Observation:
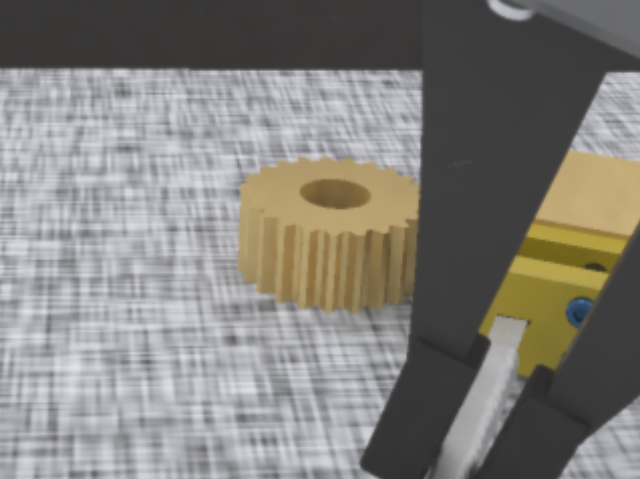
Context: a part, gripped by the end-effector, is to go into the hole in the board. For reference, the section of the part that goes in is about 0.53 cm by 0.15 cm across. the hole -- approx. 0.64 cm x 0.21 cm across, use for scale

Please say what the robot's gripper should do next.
Turn the part 3° clockwise, as seen from its back end. Shift the part 4.0 mm away from the camera. Then guide it straight in.
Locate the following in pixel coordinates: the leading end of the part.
(512, 322)
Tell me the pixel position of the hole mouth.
(513, 322)
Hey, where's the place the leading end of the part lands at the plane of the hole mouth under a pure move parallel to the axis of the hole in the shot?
(519, 303)
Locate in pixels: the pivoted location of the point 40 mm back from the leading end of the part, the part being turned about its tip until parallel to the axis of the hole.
(463, 446)
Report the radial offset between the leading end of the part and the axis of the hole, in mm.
4.1 mm
